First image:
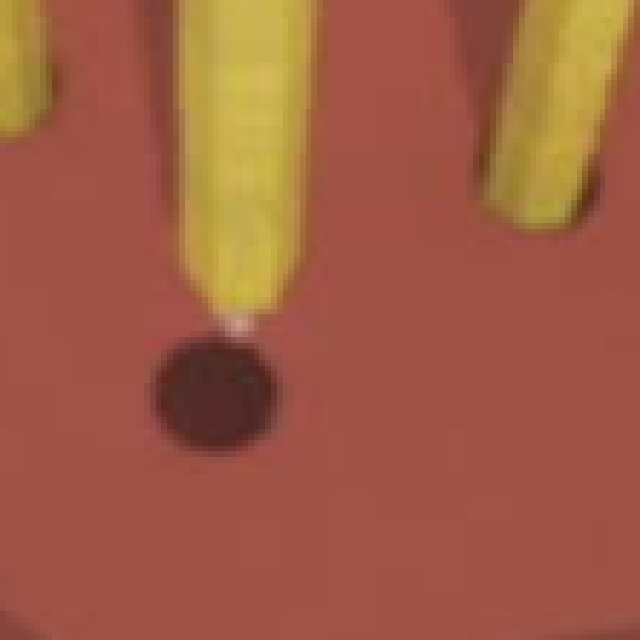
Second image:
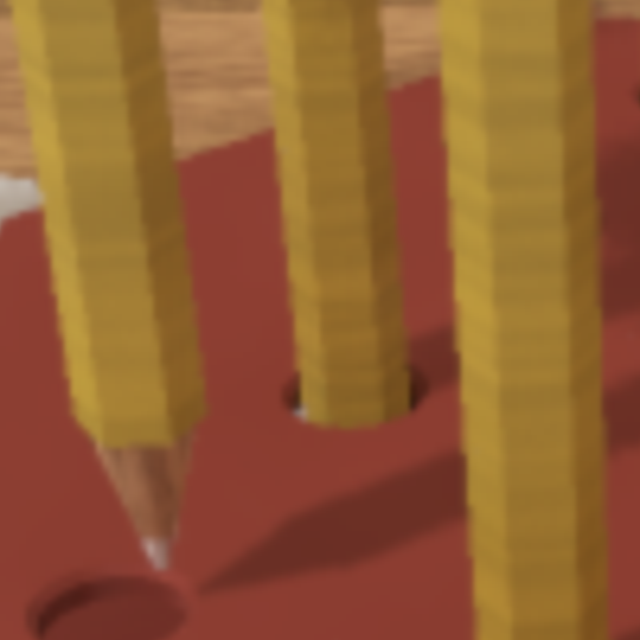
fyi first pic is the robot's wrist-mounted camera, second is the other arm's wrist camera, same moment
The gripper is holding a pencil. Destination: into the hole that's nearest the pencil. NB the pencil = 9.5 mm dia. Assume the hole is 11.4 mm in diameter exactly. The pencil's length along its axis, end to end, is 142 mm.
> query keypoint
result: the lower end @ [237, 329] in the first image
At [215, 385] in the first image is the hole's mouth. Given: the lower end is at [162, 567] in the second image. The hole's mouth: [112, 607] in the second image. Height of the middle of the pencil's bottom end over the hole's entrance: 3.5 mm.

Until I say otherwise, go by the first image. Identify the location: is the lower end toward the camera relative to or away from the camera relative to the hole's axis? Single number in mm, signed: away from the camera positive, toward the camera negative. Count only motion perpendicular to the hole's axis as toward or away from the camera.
4
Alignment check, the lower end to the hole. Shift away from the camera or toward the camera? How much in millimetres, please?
4 mm toward
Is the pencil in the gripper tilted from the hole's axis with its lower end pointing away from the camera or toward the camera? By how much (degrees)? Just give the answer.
0.0°
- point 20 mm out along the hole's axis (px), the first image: [216, 288]
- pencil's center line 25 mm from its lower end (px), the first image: [241, 198]
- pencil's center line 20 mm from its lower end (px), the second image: [131, 340]
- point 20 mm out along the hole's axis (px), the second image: [78, 383]
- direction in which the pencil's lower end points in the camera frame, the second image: [-0.04, 0.85, 0.53]
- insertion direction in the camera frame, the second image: [-0.04, 0.85, 0.53]
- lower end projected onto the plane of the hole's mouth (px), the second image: [168, 605]
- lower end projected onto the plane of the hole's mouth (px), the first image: [237, 346]
